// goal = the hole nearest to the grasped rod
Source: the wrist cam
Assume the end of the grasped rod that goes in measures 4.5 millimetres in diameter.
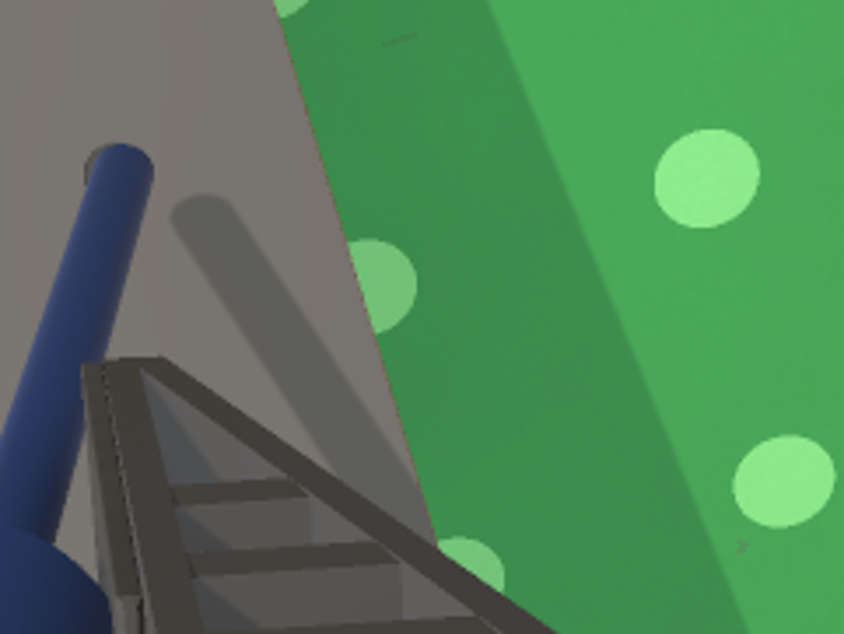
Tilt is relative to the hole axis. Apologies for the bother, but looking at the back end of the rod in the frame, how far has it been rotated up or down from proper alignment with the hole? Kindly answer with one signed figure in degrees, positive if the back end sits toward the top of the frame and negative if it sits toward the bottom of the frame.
-19°
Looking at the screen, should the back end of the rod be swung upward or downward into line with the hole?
upward
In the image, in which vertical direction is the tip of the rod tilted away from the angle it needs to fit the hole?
Up
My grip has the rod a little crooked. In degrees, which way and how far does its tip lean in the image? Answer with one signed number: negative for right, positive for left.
-10°
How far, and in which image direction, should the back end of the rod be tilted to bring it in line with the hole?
10° to the right
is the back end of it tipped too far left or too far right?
left
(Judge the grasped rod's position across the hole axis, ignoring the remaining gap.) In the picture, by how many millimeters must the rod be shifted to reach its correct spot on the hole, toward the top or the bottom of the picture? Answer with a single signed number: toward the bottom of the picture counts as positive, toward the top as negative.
+1.0 mm
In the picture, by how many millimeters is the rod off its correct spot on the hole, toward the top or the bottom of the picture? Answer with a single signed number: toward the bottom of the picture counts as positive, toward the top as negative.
-1.0 mm
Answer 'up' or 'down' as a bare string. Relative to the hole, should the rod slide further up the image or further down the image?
down
